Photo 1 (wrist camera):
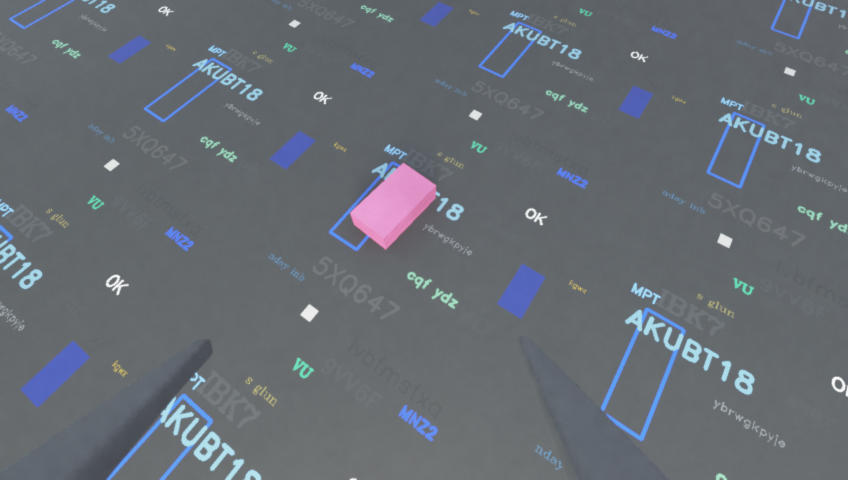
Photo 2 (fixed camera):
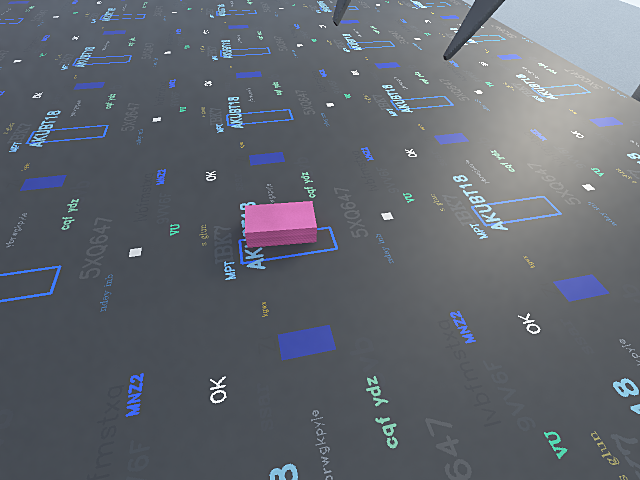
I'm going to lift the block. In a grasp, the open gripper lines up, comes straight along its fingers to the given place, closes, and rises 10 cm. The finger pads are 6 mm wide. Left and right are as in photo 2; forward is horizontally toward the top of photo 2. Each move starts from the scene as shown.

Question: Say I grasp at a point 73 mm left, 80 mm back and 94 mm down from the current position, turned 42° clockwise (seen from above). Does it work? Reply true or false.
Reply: true

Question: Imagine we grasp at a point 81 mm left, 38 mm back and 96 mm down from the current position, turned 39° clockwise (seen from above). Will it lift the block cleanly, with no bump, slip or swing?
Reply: No

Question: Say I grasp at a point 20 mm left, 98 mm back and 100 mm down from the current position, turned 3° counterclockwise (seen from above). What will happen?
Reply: A finger hits the block on the way in.
